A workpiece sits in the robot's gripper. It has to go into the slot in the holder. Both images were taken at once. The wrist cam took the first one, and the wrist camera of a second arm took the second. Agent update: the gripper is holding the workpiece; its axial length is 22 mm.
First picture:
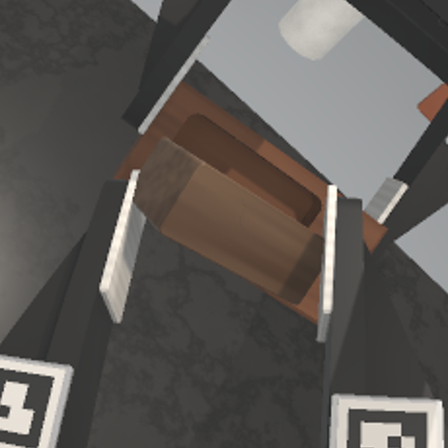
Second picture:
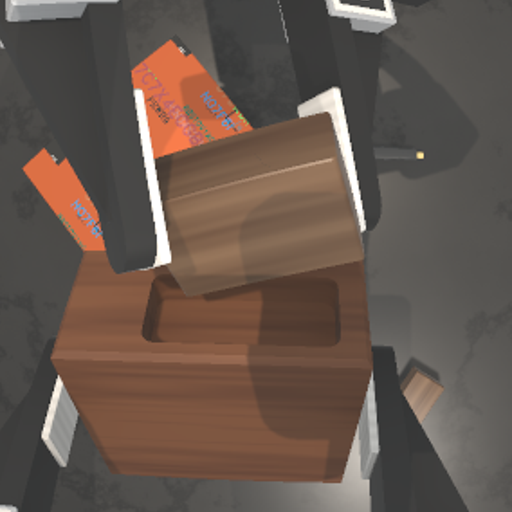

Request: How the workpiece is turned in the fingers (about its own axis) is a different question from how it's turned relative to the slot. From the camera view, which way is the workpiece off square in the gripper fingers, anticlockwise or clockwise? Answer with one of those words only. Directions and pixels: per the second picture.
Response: clockwise
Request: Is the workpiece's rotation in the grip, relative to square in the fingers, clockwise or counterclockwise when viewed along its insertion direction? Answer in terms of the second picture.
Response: Clockwise
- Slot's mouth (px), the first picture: [239, 188]
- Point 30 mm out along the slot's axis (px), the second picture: [236, 178]
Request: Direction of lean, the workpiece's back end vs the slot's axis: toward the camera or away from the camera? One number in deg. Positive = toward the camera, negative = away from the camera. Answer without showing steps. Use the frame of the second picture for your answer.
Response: 1
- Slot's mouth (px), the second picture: [242, 308]
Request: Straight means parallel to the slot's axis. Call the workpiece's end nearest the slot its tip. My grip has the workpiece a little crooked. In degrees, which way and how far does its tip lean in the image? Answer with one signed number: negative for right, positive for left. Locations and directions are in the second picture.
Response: -18°
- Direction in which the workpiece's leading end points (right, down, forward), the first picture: [-0.48, -0.31, 0.82]
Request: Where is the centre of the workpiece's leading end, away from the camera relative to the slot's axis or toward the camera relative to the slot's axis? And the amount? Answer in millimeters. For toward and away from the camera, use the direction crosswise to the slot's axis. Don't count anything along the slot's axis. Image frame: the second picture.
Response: Away, 6 mm
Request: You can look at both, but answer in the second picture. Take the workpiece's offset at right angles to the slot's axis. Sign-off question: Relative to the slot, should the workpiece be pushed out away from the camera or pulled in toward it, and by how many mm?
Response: In toward the camera, 6 mm
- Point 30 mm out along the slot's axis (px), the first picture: [265, 210]
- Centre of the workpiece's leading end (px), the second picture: [272, 252]
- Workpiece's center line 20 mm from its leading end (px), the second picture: [235, 168]
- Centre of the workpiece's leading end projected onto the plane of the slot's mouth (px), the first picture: [204, 197]
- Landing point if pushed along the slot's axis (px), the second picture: [271, 284]
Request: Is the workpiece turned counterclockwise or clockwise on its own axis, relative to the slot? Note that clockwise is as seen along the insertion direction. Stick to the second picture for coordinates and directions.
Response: Counterclockwise
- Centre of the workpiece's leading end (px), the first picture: [208, 203]
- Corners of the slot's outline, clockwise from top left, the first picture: [194, 108], [326, 202], [283, 264], [148, 174]
